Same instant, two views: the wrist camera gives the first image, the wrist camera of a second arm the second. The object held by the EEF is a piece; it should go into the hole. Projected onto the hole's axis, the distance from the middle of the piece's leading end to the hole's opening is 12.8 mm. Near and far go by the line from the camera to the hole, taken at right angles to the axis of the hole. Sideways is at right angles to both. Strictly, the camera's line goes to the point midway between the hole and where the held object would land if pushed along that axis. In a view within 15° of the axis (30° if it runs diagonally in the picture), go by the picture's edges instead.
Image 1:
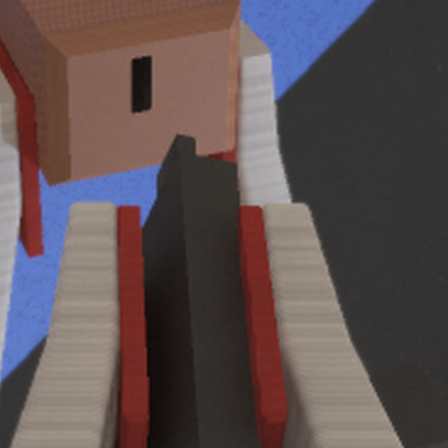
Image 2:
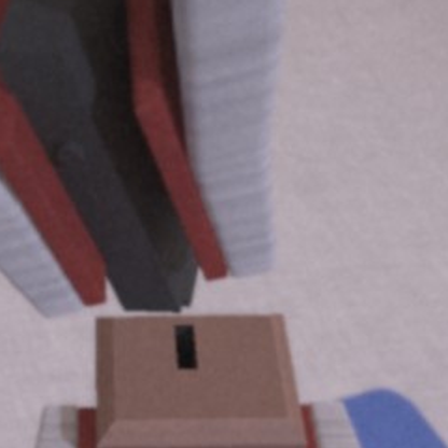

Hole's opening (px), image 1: (141, 84)
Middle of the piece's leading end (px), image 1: (175, 156)
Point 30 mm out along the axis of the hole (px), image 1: (241, 232)
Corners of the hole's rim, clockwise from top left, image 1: (130, 58), (151, 55), (151, 110), (131, 114)
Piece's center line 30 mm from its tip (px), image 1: (190, 384)
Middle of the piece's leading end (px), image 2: (187, 281)
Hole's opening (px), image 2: (185, 346)
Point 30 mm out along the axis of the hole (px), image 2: (199, 147)
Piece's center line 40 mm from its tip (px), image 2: (71, 19)
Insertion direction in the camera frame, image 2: [0.00, 0.69, 0.72]
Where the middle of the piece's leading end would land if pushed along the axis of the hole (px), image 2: (182, 357)
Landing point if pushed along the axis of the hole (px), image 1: (136, 98)
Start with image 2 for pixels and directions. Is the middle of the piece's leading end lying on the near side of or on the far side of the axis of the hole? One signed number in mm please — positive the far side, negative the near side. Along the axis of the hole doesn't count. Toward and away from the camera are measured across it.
-1.8
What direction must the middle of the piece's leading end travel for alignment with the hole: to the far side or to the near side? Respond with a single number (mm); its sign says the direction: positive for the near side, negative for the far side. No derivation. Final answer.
-1.8
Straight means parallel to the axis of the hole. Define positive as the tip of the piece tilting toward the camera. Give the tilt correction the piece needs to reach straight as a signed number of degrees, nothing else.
14
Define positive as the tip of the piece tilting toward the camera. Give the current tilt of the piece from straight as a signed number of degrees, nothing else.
-14
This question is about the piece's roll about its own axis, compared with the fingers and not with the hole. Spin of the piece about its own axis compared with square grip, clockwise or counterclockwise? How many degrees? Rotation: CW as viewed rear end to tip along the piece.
Clockwise, 16°
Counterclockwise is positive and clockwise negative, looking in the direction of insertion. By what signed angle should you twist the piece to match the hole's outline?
+16°
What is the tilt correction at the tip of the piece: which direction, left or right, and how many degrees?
Left, 16°
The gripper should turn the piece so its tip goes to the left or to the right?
So the tip goes to the left.
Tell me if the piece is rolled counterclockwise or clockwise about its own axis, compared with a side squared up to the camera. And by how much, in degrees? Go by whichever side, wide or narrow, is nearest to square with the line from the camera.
Clockwise, 30°
